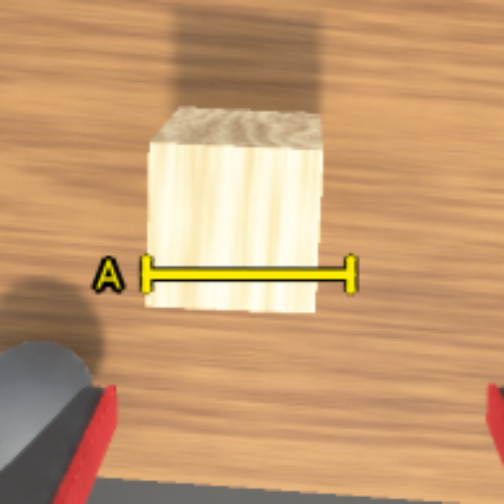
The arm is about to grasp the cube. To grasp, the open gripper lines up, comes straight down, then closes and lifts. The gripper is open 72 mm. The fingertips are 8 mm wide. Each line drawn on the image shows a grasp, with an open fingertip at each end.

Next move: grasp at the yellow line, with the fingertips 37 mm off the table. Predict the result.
It's held firmly, and lifts cleanly.
